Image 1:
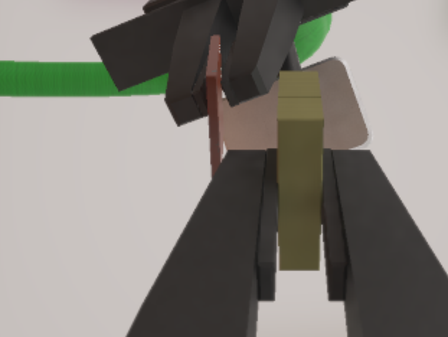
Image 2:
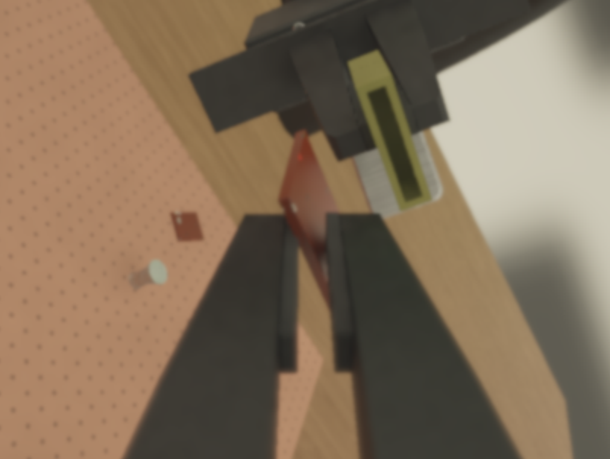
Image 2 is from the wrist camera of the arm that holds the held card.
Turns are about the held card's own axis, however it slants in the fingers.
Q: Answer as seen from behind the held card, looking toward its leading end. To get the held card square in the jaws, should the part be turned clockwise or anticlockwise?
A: clockwise
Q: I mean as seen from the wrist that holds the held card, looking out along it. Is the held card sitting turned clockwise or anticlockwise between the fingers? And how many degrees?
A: anticlockwise, 22 deg
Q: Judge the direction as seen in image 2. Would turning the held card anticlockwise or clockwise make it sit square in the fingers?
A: clockwise
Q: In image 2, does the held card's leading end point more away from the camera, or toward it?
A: away
